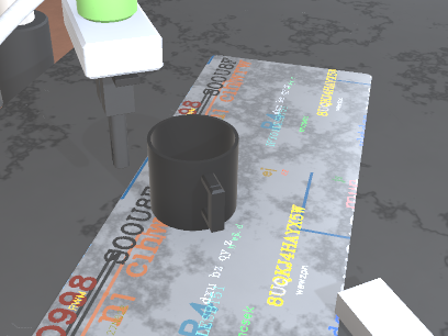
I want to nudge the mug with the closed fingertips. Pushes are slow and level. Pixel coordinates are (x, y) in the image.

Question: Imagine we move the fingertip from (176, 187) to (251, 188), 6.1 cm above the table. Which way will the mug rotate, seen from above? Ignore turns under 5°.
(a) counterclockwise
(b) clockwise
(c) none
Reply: a
